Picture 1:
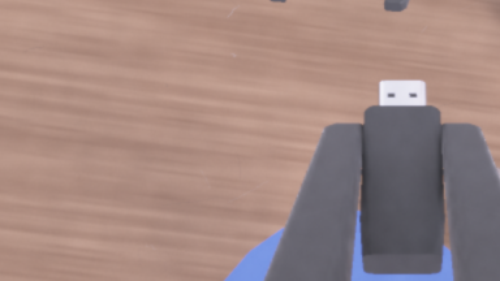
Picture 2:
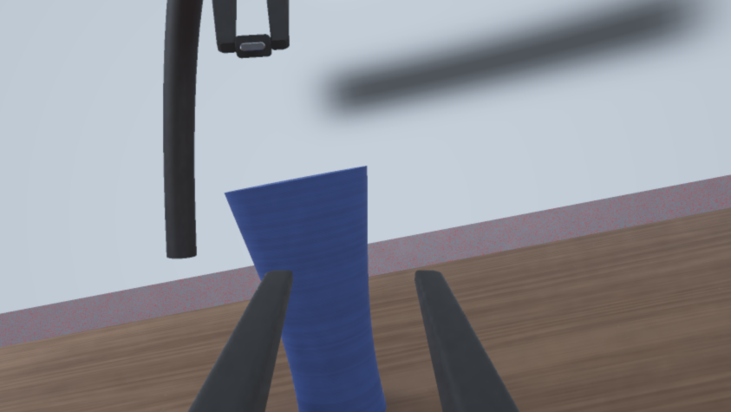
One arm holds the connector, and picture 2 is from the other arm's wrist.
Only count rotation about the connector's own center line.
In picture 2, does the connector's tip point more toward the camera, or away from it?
toward
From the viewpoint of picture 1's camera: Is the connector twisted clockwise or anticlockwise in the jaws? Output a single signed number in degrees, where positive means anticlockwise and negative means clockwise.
0
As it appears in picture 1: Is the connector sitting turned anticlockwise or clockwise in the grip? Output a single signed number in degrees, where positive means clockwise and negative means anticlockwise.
0
